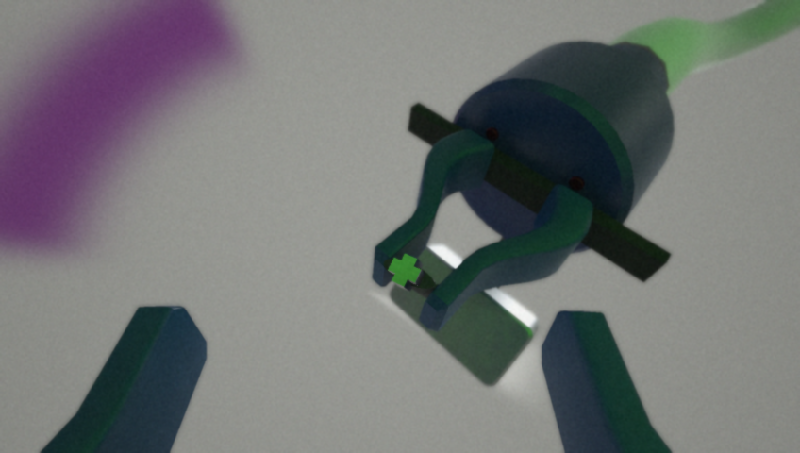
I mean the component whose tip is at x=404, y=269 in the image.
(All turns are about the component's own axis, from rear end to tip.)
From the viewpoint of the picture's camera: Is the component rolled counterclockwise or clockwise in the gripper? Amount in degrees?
Counterclockwise, 14°

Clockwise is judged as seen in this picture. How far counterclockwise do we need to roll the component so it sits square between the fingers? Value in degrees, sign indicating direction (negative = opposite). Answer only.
-14

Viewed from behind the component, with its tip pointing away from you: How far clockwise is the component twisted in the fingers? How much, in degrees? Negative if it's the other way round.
+14

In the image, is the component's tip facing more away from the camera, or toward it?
Toward

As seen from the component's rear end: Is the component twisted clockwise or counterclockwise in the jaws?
Clockwise
